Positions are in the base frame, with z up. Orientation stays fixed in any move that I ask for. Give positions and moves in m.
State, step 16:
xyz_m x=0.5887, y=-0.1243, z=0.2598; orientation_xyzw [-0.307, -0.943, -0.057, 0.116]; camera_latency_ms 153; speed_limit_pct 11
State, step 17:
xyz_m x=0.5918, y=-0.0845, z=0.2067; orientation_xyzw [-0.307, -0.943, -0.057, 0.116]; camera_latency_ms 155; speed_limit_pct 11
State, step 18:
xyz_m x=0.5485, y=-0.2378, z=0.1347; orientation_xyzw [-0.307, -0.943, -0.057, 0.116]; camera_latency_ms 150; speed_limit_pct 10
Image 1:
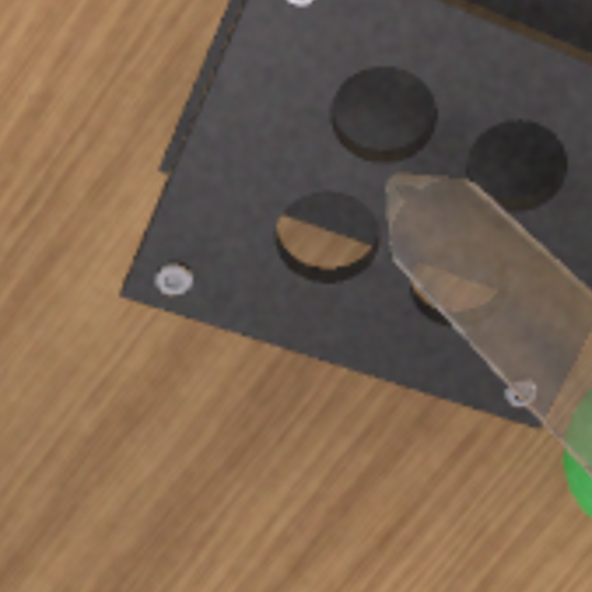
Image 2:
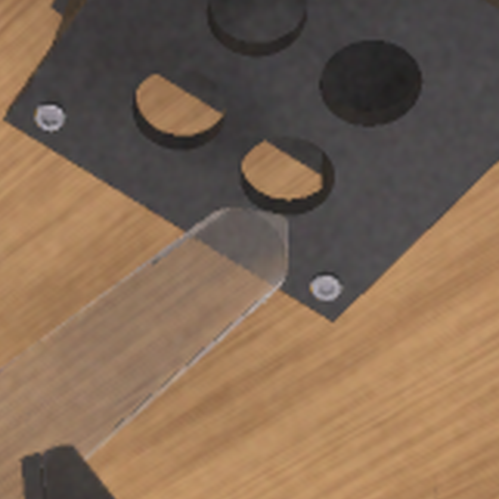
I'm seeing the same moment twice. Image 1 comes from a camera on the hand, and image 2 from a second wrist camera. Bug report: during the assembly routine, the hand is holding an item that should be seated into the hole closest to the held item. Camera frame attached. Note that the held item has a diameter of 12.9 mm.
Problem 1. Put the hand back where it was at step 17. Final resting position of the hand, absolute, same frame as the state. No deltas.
x=0.5918, y=-0.0845, z=0.2067
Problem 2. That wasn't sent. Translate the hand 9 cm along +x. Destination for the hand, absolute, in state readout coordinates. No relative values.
x=0.6385, y=-0.2378, z=0.1347
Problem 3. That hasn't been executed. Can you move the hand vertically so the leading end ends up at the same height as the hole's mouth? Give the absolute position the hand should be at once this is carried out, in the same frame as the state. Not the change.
x=0.5485, y=-0.2378, z=0.1172
